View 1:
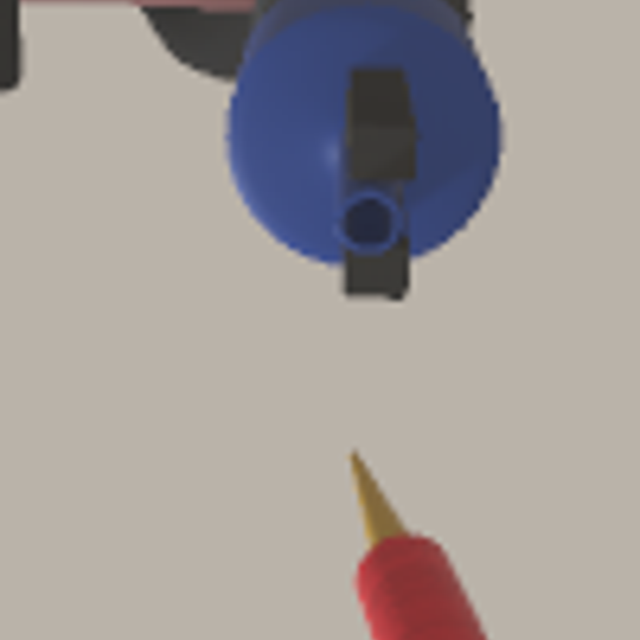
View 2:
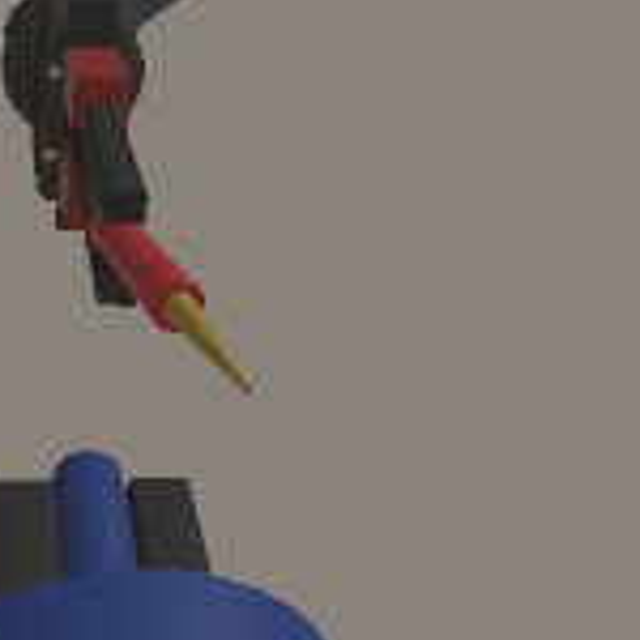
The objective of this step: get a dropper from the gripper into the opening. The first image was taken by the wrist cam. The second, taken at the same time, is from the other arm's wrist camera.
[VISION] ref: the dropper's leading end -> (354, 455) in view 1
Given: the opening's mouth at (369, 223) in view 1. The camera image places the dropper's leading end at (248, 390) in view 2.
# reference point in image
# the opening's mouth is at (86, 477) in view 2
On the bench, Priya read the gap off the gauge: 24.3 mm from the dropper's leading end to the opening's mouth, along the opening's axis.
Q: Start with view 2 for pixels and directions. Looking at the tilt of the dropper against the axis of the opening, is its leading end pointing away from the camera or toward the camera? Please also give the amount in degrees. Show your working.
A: Leading end at (248, 390)
50 mm back along its center line: (174, 302)
If it were straight, that would be at (202, 275)
The difference has a component of 16.6 px away from the camera
At about 3.7 px/mm, that's 16.6 / 3.7 = 4.5 mm
Its back end leans asin(4.5 / 50) = 5° that way, so its leading end points toward the camera
Answer: Toward, 5°
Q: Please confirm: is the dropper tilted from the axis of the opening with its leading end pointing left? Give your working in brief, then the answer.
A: Leading end at (248, 390)
50 mm back along its center line: (174, 302)
If it were straight, that would be at (202, 275)
The difference has a component of 33.2 px left
At about 4.2 px/mm, that's 33.2 / 4.2 = 7.9 mm
Its back end leans asin(7.9 / 50) = 9° that way, so its leading end points right
Answer: No
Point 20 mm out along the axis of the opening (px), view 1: (371, 263)
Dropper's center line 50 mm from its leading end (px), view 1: (407, 585)
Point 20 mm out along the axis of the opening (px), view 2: (78, 411)
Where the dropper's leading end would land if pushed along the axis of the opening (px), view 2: (277, 466)
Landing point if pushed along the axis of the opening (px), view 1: (352, 393)
